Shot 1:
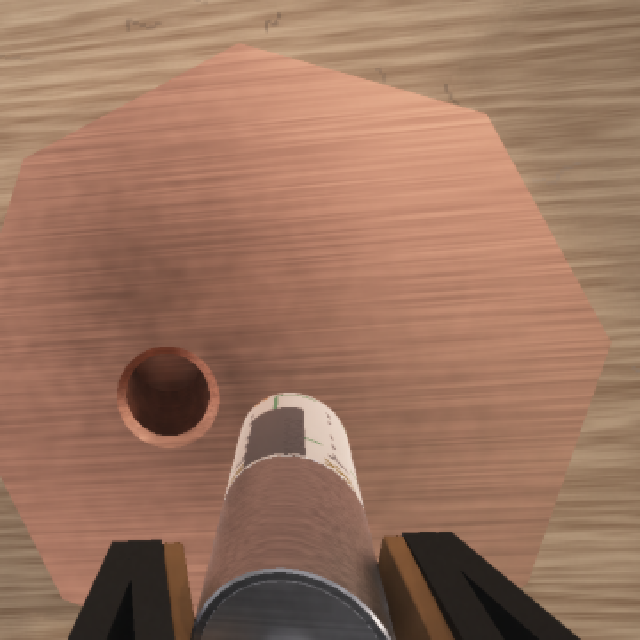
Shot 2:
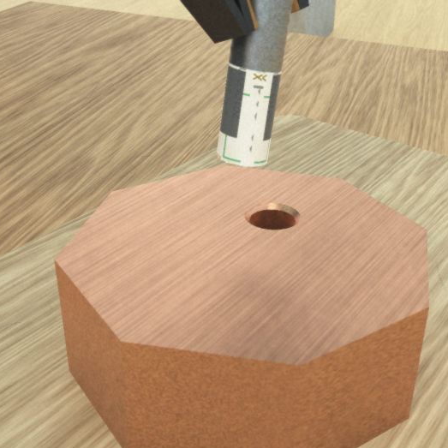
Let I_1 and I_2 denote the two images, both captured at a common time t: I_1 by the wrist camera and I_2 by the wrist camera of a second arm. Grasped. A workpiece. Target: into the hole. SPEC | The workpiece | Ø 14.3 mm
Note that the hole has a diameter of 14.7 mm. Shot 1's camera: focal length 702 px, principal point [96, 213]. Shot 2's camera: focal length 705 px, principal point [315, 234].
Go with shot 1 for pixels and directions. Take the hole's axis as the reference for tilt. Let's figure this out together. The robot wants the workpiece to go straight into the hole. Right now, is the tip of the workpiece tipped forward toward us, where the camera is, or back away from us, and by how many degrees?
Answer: Back away from us, 3 degrees.
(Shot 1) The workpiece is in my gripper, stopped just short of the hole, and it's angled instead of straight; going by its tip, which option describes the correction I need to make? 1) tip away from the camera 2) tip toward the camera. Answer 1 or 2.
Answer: 2
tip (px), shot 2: [241, 159]
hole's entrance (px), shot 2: [272, 215]
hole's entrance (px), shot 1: [167, 397]
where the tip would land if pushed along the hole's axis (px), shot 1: [267, 394]
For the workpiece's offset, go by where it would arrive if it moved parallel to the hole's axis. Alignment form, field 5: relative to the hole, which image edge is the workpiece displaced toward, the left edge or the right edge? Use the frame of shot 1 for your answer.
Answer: Right edge
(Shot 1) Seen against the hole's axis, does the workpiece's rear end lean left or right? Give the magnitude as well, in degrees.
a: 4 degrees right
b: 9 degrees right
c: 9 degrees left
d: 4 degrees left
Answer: c
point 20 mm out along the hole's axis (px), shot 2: [275, 158]
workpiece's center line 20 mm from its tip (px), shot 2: [251, 89]
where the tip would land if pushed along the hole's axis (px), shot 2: [240, 237]
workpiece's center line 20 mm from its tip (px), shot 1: [293, 502]
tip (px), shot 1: [293, 444]
